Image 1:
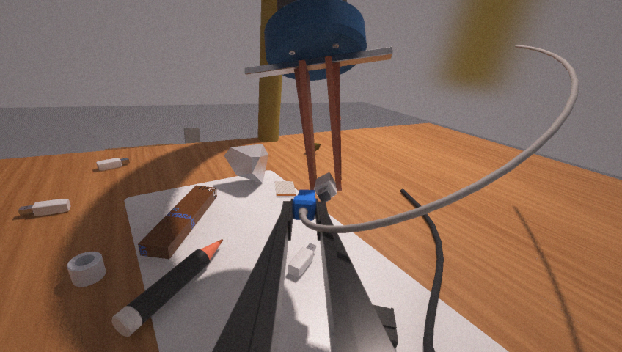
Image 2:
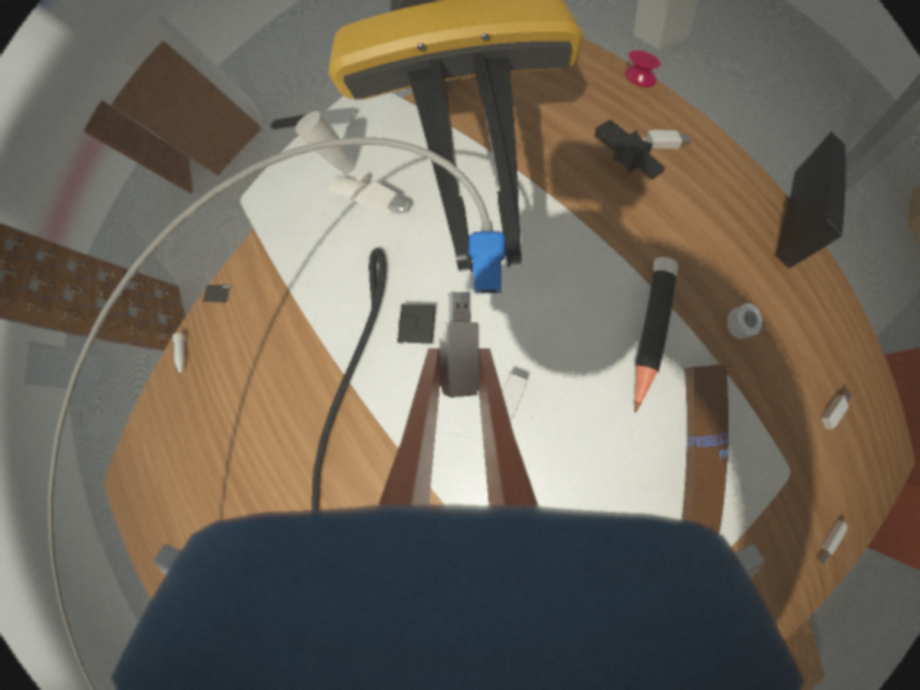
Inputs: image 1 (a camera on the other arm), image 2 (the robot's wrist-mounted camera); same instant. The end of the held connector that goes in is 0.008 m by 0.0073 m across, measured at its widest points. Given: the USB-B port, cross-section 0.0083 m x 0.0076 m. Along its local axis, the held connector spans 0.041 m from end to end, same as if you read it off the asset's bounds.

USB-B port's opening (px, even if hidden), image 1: x=307, y=196
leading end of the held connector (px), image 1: x=324, y=197
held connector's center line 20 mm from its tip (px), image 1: x=325, y=188
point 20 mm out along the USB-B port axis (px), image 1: x=309, y=186
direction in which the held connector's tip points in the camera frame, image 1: [-0.10, 0.25, -0.96]
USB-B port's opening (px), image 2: x=488, y=291
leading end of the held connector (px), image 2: x=458, y=292
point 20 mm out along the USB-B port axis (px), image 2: x=488, y=341
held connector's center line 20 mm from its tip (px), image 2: x=458, y=342
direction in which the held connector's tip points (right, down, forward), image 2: [-0.02, -1.00, -0.02]
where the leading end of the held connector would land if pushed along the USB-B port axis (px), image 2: x=458, y=291
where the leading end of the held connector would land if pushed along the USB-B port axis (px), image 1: x=324, y=197
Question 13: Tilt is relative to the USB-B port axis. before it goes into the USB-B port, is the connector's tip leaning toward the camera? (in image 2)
yes
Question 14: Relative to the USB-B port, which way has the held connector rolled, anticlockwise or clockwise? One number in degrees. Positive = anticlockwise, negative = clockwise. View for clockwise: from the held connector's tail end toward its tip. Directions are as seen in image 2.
-29.6
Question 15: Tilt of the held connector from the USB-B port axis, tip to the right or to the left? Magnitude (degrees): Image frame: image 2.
0.8 degrees left
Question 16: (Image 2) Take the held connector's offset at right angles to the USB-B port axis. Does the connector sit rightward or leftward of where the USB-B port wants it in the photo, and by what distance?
Leftward, 12.1 mm
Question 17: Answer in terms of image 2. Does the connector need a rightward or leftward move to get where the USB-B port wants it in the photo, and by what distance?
Rightward, 12.1 mm
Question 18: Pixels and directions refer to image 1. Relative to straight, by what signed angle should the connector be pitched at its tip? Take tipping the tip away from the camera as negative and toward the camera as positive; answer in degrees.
-2.6°
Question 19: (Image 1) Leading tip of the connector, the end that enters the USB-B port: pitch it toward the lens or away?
Away
